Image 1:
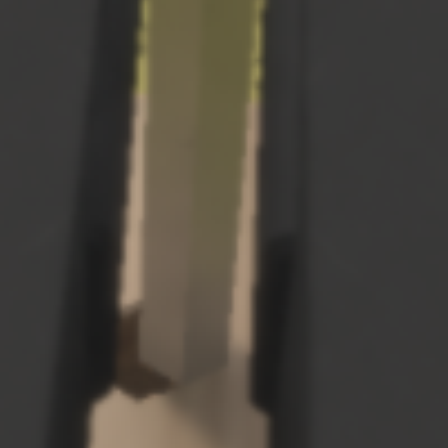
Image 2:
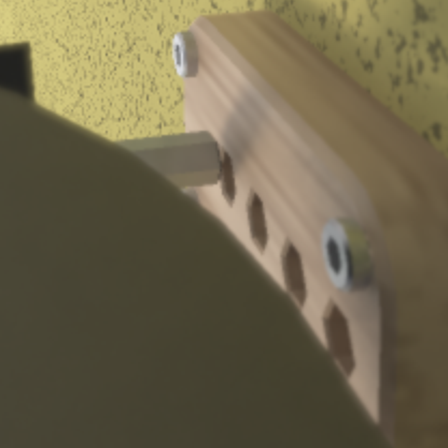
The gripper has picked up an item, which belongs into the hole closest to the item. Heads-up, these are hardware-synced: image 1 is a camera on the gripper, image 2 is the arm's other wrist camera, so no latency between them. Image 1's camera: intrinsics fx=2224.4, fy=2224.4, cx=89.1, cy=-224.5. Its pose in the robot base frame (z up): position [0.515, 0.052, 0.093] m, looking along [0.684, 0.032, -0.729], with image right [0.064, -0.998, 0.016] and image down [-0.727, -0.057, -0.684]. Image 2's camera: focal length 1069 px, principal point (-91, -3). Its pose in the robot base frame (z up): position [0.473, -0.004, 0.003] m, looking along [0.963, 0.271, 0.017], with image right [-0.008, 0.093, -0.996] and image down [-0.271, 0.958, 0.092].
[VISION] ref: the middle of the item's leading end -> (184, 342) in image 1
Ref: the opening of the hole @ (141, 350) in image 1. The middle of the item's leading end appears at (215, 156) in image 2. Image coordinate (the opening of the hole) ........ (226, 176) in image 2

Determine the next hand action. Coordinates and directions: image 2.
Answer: Move the item 2 mm toward the bottom of the picture and 1 mm to the far side. Then push it straight in.
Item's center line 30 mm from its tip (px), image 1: (200, 50)
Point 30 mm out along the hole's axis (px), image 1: (160, 54)
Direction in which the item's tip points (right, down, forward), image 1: [0.01, 0.67, 0.74]
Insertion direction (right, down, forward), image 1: [-0.02, 0.68, 0.73]
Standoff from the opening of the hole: 1 mm
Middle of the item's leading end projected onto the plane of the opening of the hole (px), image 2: (226, 155)
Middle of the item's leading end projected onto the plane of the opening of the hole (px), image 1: (183, 352)

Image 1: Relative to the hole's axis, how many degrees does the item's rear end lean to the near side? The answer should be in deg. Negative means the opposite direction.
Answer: 1
